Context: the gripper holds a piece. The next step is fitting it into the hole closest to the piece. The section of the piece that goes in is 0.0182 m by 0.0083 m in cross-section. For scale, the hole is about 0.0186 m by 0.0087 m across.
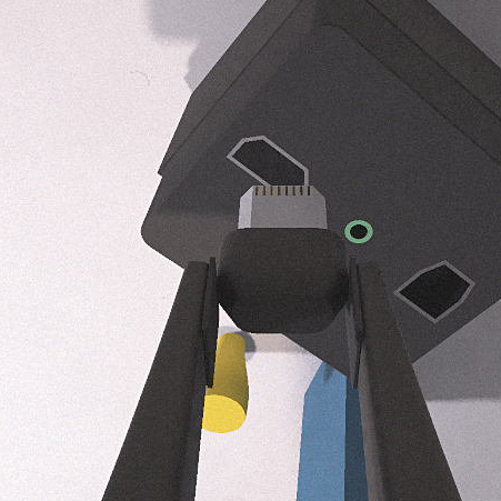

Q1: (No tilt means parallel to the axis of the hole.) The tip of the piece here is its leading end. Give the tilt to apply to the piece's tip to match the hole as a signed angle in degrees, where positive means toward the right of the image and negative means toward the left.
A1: +5°
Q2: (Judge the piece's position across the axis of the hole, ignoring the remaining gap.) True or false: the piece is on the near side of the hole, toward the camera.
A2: True
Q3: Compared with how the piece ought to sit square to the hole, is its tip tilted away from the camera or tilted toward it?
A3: Toward it
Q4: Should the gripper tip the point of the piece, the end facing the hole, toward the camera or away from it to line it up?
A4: Away from it
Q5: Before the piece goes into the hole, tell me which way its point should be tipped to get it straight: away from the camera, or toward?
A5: Away
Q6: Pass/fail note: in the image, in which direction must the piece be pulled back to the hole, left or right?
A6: Left
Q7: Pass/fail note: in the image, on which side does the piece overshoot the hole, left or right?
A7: Right
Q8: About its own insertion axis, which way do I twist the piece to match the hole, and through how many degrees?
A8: Clockwise, through 39 degrees.
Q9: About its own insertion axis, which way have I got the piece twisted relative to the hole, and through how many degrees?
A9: Counterclockwise, through 39 degrees.
